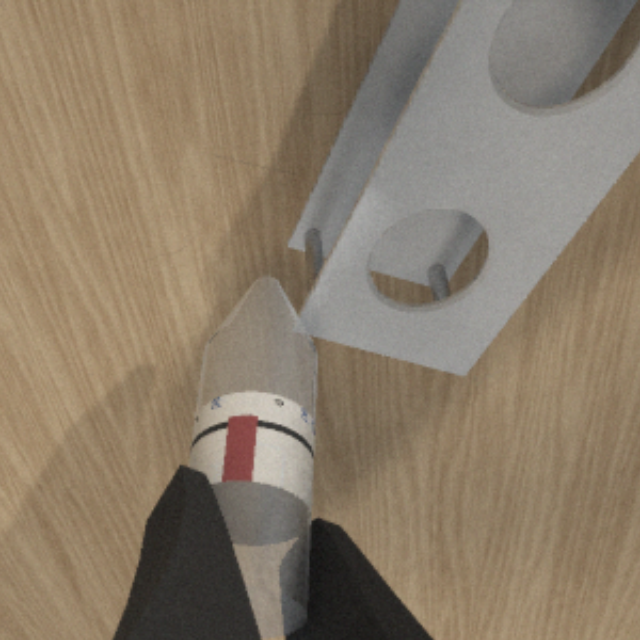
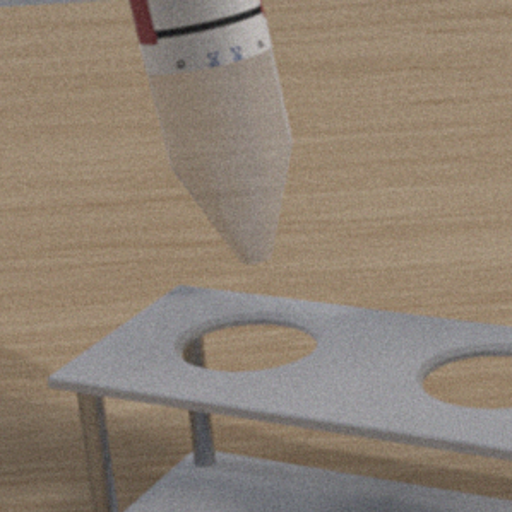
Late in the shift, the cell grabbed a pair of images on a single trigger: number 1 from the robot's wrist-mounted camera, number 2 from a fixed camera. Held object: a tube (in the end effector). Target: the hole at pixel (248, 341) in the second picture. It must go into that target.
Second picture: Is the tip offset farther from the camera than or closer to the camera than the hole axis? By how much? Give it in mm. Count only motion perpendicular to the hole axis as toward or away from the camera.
39.2 mm farther
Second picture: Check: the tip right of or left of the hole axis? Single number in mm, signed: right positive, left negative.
3.1
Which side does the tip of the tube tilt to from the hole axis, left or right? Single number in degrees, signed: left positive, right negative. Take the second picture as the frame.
-8
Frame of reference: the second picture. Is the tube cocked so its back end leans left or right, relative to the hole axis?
left
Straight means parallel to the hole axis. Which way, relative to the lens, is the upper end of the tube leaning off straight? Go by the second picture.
Away from the lens
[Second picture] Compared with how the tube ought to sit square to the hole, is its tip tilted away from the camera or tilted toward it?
Toward it
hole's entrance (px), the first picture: (429, 262)
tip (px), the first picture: (266, 286)
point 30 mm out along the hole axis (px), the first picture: (447, 340)
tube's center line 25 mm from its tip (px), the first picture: (259, 361)
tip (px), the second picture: (256, 259)
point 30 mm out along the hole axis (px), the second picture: (236, 198)
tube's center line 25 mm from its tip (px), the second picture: (230, 150)
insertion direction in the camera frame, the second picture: [0.04, 0.90, 0.44]
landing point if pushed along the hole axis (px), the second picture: (257, 270)
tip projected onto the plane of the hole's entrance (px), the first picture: (266, 280)
